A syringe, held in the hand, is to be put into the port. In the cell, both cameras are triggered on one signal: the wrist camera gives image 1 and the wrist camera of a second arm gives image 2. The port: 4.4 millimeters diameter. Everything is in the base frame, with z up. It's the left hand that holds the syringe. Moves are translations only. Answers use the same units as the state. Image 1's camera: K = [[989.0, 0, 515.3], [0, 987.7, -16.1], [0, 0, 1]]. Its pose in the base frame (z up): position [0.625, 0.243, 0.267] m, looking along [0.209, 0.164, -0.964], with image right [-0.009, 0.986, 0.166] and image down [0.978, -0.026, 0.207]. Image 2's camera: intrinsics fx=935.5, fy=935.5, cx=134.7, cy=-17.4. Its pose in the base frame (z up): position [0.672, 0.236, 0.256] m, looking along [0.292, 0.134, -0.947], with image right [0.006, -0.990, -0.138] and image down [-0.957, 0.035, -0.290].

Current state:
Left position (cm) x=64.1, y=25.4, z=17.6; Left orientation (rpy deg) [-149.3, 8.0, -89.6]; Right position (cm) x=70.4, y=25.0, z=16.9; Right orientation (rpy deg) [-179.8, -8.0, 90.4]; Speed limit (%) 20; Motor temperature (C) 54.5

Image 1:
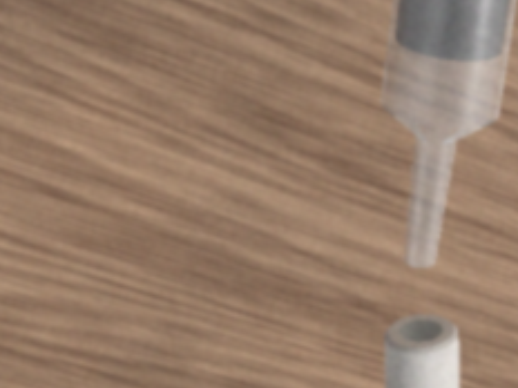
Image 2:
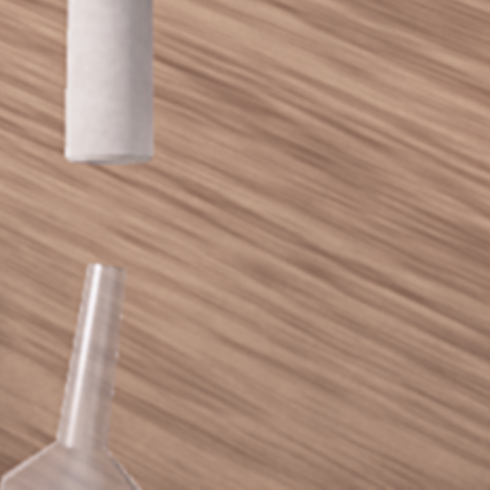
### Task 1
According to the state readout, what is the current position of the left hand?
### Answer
x=64.1, y=25.4, z=17.6
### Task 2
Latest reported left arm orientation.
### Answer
[-149.3, 8.0, -89.6]
